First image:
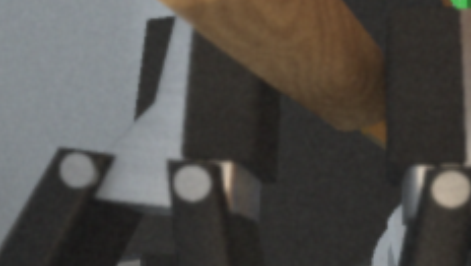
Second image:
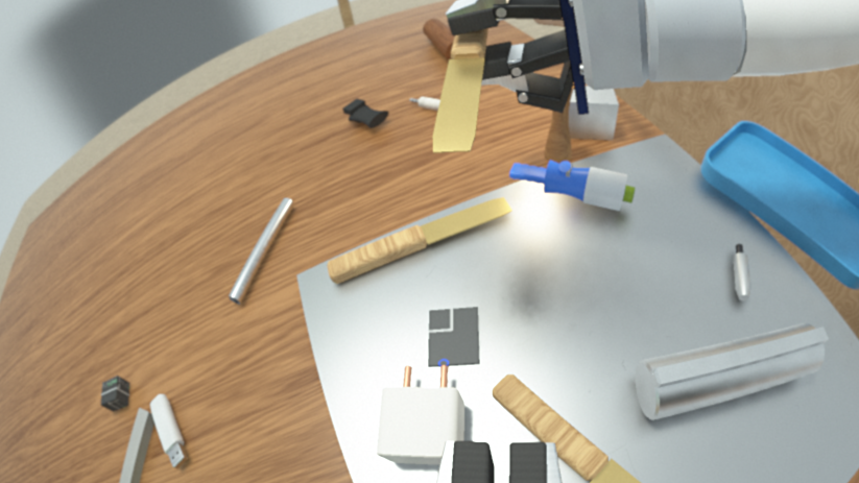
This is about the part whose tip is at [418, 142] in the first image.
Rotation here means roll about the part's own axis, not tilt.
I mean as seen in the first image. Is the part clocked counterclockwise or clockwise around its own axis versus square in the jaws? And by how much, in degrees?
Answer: 11.4° counterclockwise

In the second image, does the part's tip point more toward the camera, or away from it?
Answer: toward
